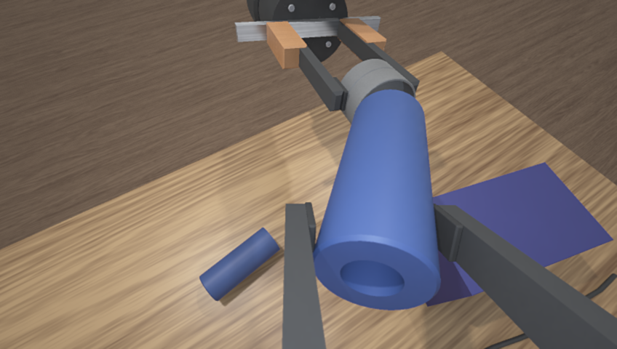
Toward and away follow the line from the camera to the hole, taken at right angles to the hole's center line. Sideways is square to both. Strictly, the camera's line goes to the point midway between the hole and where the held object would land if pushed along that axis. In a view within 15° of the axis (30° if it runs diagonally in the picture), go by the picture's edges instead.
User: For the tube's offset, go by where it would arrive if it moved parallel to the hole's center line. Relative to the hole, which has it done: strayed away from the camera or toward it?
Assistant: toward
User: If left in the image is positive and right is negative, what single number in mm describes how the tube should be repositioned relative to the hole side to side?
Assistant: -3 mm
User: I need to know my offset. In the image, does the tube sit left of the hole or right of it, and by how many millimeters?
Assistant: Left of it, 3 mm
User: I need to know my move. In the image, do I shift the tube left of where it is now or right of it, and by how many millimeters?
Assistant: Right of it, 3 mm
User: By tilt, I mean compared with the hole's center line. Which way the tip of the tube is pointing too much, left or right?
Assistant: It points too much to the right.
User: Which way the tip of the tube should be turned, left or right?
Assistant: It should be turned to the left.
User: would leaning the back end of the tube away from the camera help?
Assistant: yes
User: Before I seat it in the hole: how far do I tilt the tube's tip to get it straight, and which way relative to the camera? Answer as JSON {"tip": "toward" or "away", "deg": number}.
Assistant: {"tip": "toward", "deg": 29}
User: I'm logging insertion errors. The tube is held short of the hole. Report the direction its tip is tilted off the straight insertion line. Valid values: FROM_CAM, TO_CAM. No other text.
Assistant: FROM_CAM
